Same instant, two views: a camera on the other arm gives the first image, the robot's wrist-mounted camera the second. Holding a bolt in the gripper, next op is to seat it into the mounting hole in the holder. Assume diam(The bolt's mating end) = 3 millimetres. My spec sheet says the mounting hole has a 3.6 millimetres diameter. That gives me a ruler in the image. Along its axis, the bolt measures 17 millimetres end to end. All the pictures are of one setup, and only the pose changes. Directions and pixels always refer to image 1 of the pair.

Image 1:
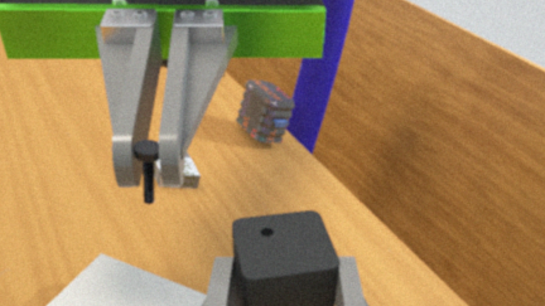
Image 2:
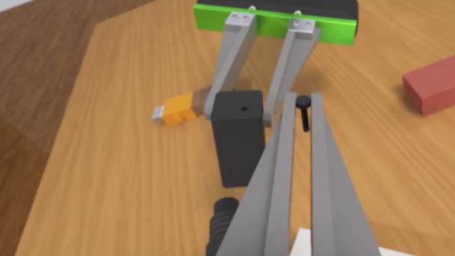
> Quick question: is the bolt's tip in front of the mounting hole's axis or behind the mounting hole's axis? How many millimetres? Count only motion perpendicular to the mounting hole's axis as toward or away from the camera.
Behind, 16 mm
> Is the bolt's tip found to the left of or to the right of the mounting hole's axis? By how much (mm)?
Left, 30 mm
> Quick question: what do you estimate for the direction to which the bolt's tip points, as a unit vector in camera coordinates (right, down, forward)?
[-0.16, 0.78, 0.61]
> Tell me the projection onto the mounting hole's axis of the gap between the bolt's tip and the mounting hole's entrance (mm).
0 mm

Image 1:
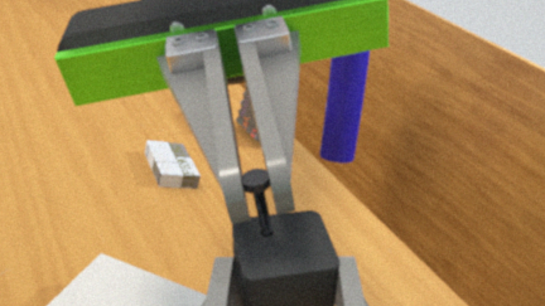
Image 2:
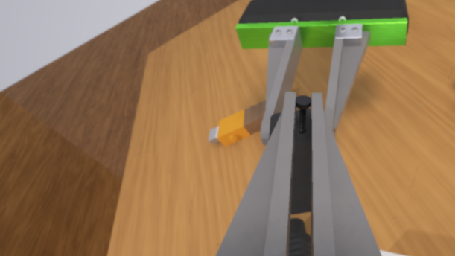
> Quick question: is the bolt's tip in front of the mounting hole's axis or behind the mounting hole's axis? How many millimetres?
0 mm
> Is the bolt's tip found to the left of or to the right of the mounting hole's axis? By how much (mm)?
0 mm
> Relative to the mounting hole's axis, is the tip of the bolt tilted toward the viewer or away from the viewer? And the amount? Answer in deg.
Away, 0.7 deg
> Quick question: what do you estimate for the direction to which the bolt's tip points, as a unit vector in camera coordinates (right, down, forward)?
[0.12, 0.76, 0.64]
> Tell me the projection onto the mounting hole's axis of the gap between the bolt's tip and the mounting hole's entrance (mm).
0 mm

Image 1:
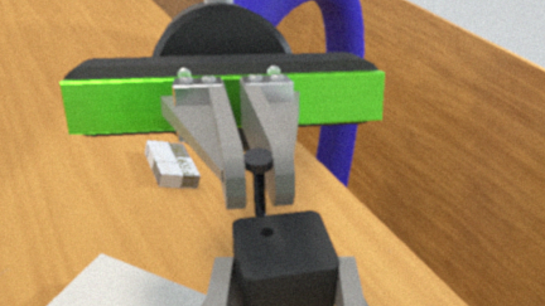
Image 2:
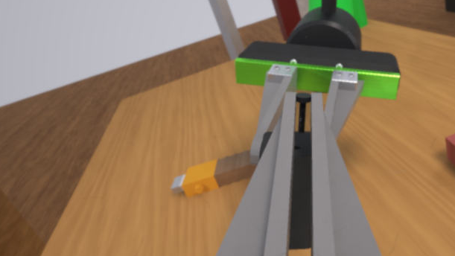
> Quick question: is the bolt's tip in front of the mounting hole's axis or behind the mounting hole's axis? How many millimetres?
In front, 2 mm
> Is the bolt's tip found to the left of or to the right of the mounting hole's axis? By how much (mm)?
Left, 2 mm
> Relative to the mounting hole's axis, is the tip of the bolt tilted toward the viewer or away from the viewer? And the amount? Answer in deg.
Away, 1.6 deg
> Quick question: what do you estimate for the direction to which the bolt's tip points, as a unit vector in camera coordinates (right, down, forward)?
[-0.02, 0.76, 0.65]
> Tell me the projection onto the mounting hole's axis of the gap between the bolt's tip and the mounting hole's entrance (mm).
7 mm

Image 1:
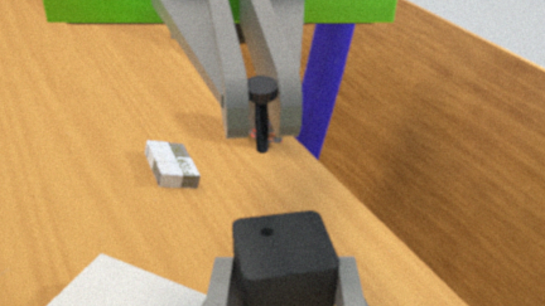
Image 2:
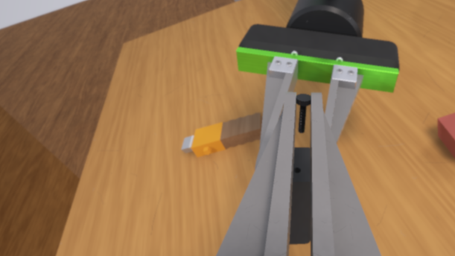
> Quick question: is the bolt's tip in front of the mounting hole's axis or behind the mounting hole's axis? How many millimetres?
0 mm
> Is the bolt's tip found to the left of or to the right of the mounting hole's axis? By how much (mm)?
Left, 1 mm
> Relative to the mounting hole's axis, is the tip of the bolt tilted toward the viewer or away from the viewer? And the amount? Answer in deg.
Away, 7.2 deg
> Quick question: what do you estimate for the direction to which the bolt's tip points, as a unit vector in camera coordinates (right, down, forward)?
[-0.04, 0.70, 0.72]
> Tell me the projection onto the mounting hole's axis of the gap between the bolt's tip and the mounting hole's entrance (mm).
25 mm

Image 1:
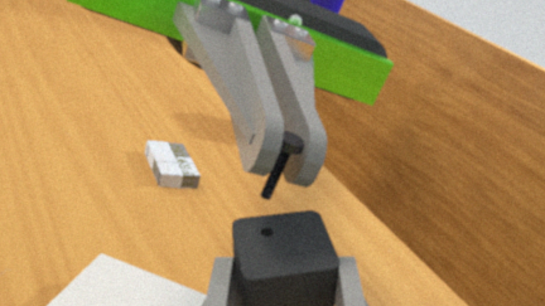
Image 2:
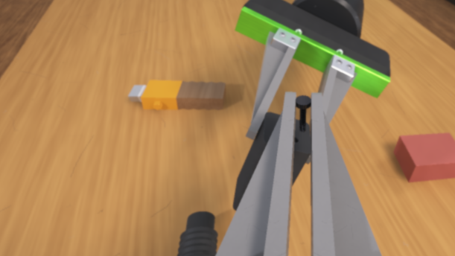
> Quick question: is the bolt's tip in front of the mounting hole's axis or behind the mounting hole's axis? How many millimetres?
Behind, 3 mm
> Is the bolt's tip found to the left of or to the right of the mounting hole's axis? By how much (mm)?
Left, 1 mm
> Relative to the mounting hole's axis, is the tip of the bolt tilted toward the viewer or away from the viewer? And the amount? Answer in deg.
Toward, 6.0 deg
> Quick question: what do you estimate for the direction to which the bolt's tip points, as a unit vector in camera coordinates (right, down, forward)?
[-0.39, 0.78, 0.48]
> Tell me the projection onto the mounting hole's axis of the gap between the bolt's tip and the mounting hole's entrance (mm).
9 mm

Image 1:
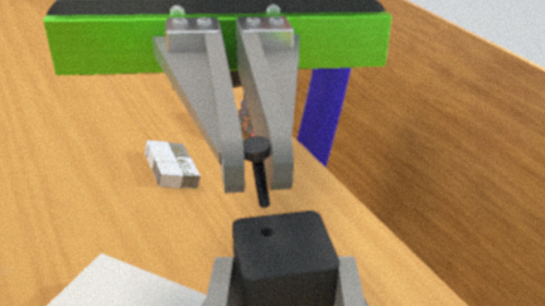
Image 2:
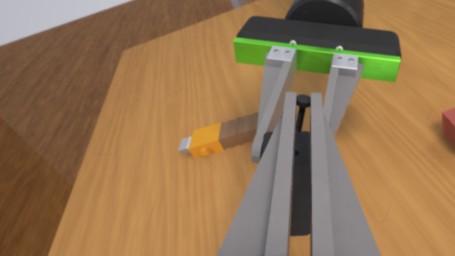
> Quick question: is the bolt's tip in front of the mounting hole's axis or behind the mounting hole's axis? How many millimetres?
In front, 3 mm
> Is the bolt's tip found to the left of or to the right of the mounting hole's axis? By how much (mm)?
Left, 1 mm
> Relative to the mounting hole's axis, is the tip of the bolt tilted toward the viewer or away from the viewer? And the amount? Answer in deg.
Away, 1.3 deg
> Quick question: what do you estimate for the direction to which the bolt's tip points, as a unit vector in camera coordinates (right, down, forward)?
[0.08, 0.76, 0.64]
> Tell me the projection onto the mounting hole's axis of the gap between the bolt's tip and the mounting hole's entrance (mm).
11 mm
